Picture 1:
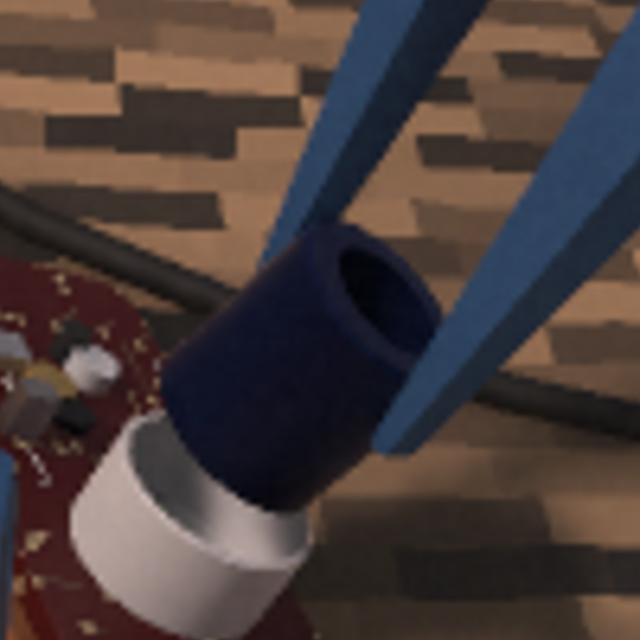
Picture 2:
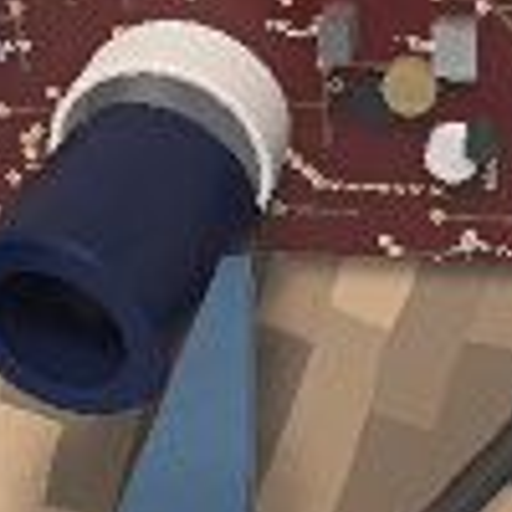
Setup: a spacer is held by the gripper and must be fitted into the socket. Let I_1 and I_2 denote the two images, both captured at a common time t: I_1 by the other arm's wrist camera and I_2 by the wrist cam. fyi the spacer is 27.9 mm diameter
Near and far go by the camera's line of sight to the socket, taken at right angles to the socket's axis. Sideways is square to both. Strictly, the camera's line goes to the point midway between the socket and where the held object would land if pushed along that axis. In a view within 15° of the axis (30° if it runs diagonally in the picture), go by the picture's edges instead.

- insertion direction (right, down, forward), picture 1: [-0.57, 0.70, 0.44]
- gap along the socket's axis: 8.7 mm
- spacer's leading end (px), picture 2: [161, 194]
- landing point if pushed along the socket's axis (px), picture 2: [178, 163]
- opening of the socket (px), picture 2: [159, 167]
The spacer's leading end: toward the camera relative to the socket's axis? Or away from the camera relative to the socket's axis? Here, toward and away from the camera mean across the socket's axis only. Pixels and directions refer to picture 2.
toward
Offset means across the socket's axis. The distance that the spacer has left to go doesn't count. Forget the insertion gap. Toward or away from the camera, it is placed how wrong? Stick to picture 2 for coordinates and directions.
Too much toward the camera
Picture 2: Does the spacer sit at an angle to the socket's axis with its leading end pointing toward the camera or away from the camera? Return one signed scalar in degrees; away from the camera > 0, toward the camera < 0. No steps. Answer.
-10
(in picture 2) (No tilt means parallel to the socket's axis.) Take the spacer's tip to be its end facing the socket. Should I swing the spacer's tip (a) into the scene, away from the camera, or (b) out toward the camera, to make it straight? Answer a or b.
a
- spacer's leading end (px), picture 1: [240, 428]
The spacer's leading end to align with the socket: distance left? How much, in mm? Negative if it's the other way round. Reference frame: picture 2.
2.0
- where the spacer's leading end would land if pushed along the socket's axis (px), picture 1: [208, 473]
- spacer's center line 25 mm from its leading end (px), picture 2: [73, 309]
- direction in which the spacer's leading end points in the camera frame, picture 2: [0.24, -0.61, 0.76]
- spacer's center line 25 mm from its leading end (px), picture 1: [365, 320]
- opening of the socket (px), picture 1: [220, 488]
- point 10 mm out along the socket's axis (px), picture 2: [139, 202]
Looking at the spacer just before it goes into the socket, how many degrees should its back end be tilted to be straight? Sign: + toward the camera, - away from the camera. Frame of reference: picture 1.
-3°
